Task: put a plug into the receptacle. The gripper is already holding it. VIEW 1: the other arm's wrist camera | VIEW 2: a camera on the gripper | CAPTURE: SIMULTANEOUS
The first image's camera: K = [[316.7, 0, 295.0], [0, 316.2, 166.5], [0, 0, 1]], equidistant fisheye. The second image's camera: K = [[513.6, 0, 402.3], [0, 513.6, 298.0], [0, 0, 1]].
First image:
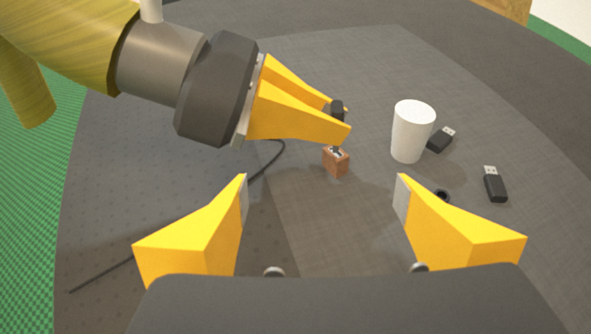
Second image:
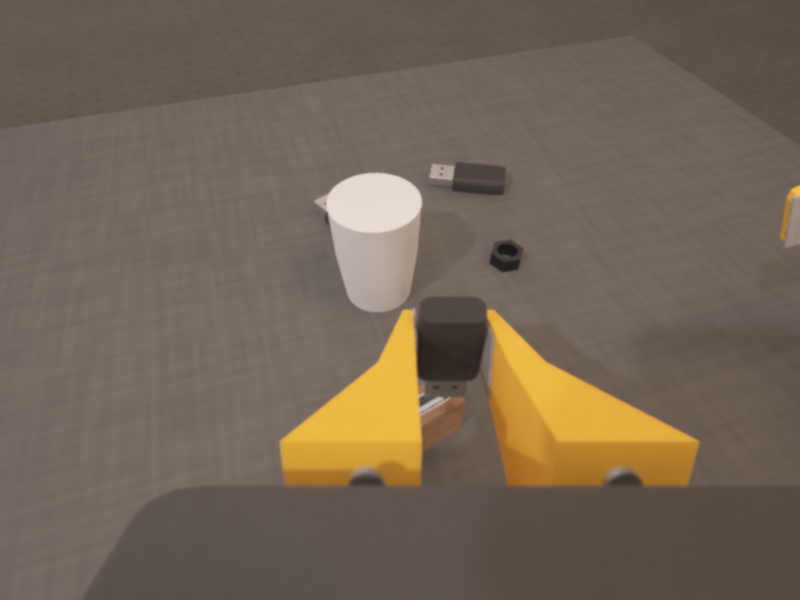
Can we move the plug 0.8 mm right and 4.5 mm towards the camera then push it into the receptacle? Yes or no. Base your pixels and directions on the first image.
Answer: No. That move goes the wrong way. Turn the plug 33° counterclockwise, as seen from its top. Move the plug 0.8 mm right and 4.5 mm away from the camera. Then push it straight in.
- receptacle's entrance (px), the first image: (335, 151)
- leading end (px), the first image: (335, 147)
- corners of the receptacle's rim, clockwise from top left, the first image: (328, 148), (333, 146), (343, 155), (338, 157)
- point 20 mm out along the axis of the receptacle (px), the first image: (337, 131)
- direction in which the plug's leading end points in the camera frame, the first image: [0.04, 0.71, 0.70]
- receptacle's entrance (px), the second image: (428, 400)
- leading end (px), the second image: (443, 391)
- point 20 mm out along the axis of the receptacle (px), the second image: (430, 364)
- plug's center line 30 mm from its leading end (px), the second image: (451, 328)
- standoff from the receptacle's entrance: 8.1 mm
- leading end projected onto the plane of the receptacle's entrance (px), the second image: (442, 404)
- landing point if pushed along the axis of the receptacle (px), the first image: (334, 155)
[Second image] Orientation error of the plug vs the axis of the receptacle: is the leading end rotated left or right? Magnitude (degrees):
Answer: 0°
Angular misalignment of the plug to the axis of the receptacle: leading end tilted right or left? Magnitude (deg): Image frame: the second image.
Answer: 0°
